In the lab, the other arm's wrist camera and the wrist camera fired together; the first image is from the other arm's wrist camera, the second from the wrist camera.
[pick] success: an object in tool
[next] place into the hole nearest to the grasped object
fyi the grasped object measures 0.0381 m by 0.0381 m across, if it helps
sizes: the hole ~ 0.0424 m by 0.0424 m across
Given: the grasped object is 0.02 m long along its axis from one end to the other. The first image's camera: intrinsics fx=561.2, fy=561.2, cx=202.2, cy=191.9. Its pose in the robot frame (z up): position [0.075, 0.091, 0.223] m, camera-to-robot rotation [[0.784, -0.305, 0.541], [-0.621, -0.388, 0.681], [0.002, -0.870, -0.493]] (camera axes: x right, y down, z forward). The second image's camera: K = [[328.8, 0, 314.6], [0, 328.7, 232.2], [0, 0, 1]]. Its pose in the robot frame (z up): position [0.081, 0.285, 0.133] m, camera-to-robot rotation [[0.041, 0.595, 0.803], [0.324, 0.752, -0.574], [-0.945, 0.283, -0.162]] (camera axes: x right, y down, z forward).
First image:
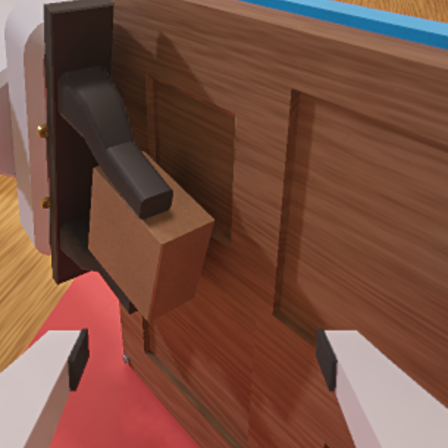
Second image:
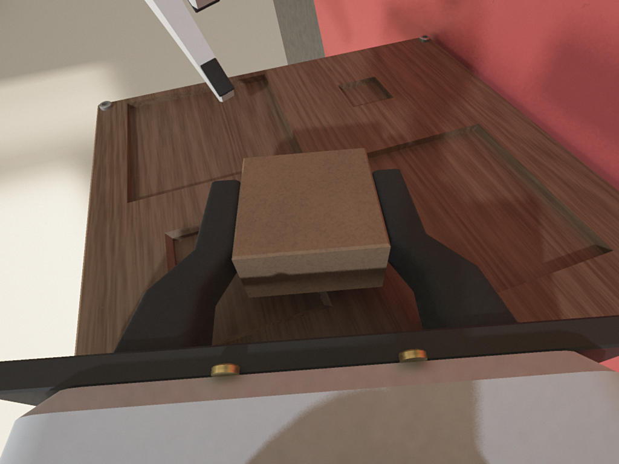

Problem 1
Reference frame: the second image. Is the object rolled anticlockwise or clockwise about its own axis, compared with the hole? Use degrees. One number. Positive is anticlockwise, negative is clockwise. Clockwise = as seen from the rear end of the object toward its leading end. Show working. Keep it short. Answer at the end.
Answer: Across its leading end, its midline runs from (254, 245) to (369, 235)
Matched to the hole, that would run from (256, 257) to (364, 224)
So it's rolled about 15° clockwise
=> -15
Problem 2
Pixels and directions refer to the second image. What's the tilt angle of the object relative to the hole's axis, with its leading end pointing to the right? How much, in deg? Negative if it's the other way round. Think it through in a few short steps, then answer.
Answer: Leading end at (311, 240)
20 mm back along its center line: (307, 196)
If it were straight, that would be at (308, 198)
The difference has a component of 0.4 px to the left
At about 3.62 px/mm, that's 0.4 / 3.62 = 0.1 mm
Its rear end leans asin(0.1 / 20) = 0° that way
=> 0
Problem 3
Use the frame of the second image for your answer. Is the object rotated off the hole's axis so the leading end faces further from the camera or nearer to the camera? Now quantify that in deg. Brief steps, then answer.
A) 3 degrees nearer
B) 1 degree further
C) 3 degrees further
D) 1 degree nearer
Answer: Leading end at (311, 240)
20 mm back along its center line: (307, 196)
If it were straight, that would be at (308, 198)
The difference has a component of 2.6 px further from the camera
At about 2.76 px/mm, that's 2.6 / 2.76 = 0.9 mm
Its rear end leans asin(0.9 / 20) = 3° that way, so its leading end points nearer to the camera
=> A
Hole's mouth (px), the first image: (187, 159)
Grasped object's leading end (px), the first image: (170, 224)
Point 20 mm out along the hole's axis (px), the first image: (134, 177)
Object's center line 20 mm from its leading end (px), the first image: (121, 246)
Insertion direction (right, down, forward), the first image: [0.79, -0.30, 0.53]
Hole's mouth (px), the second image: (241, 266)
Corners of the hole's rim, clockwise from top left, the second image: (170, 235), (285, 203), (323, 302), (182, 350)
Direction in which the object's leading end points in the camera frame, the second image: [0.06, 0.62, 0.78]
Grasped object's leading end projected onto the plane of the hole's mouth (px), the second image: (312, 250)
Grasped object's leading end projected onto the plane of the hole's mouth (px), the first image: (184, 219)
